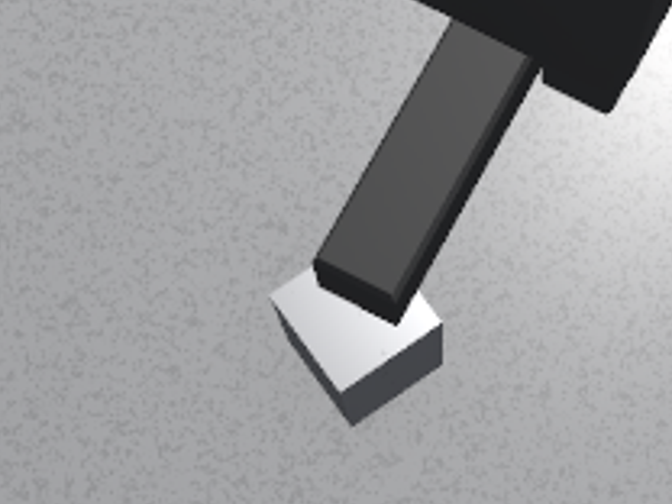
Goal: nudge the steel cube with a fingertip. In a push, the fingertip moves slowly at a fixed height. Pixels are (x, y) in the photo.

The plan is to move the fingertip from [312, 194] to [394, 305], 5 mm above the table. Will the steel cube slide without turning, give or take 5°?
No.

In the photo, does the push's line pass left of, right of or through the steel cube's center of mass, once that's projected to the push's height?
Right of it

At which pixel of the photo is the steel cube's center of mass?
[360, 332]

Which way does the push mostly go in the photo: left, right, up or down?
down
